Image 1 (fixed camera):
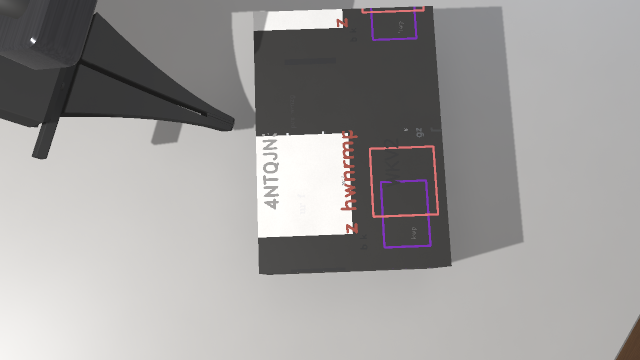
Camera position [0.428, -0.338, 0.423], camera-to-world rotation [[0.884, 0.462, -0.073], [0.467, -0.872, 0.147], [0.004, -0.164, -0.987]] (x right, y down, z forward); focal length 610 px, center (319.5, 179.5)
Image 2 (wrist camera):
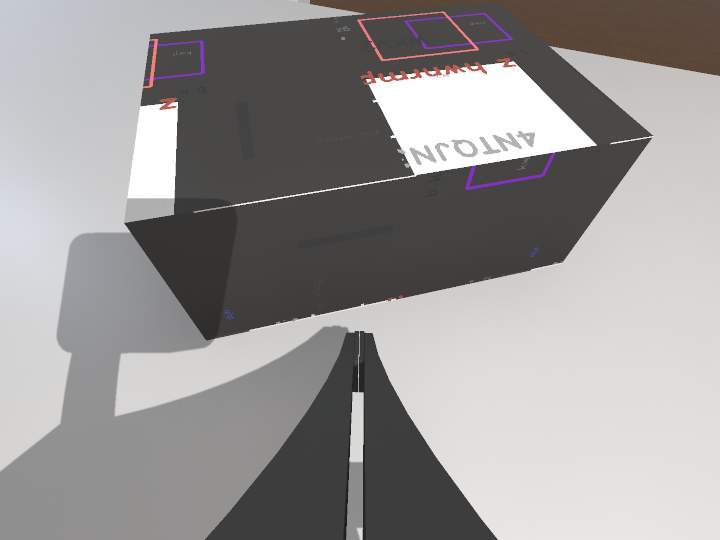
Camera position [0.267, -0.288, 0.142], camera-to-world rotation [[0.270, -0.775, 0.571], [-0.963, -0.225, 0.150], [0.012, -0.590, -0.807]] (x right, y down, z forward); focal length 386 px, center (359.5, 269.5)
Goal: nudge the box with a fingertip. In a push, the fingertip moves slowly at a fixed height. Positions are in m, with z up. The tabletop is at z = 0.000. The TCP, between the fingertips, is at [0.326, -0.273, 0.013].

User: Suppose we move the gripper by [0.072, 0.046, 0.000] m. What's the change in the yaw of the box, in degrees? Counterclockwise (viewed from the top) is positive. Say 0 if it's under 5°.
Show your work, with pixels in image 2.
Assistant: The push goes from [359, 344] to [308, 190].
In image 2, it goes mostly up.
The center of mass is at [365, 154]. Projected to the push's height, it's at [364, 190].
The push's line passes left of the center of mass.
Pushing up, left of the center of mass, turns it clockwise.
Answer: -28
